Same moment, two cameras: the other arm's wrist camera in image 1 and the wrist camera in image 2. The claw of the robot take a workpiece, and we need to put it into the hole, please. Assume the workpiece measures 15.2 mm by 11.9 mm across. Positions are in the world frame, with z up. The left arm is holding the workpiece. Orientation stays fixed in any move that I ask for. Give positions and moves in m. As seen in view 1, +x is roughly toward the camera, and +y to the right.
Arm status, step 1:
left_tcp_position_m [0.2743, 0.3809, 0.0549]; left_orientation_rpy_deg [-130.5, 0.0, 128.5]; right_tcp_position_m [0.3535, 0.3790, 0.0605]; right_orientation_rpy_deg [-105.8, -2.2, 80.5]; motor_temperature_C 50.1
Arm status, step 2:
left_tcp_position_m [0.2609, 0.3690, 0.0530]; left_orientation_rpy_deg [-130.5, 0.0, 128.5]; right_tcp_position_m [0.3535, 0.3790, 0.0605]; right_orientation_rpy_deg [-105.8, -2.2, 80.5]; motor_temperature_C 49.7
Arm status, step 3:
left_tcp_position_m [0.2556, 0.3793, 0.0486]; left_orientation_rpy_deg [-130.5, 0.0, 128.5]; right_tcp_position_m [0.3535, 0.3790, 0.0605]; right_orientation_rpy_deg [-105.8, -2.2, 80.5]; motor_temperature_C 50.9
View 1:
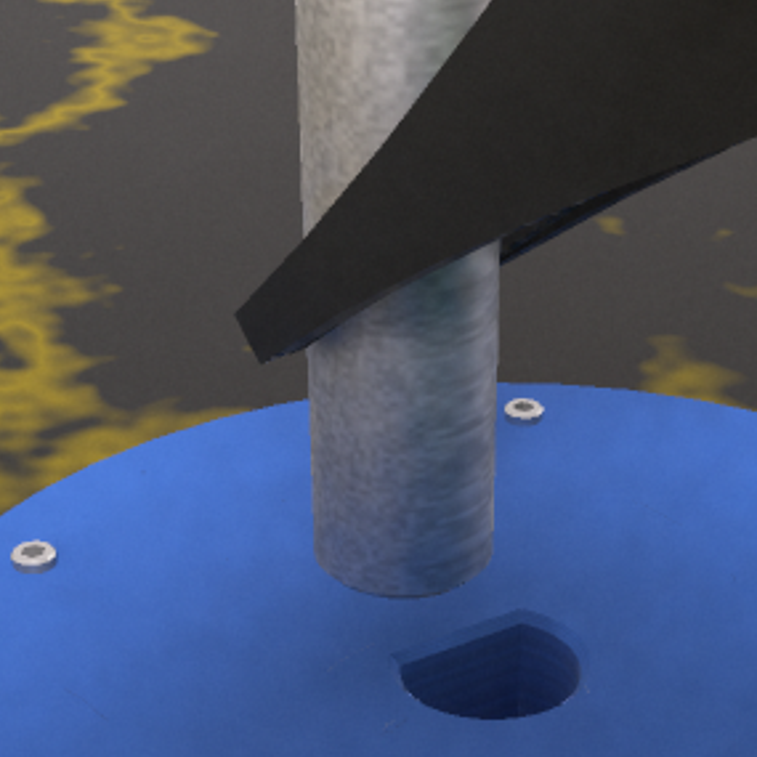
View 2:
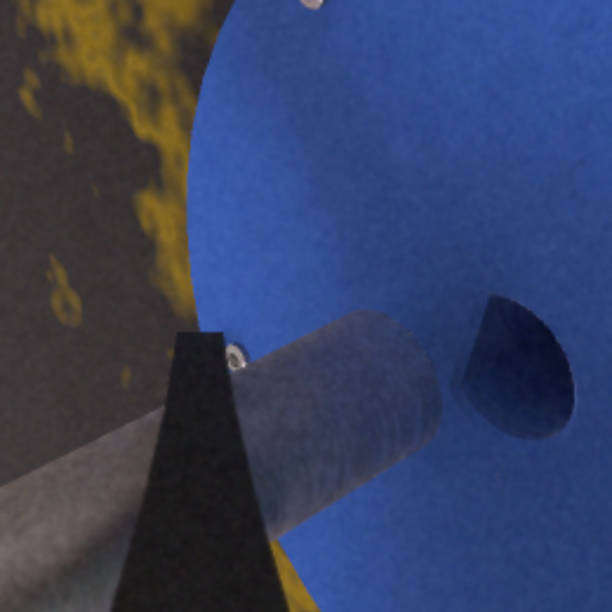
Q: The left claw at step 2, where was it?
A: [0.2609, 0.3690, 0.0530]

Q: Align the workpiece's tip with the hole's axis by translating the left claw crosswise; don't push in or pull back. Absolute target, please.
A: [0.2613, 0.3862, 0.0486]
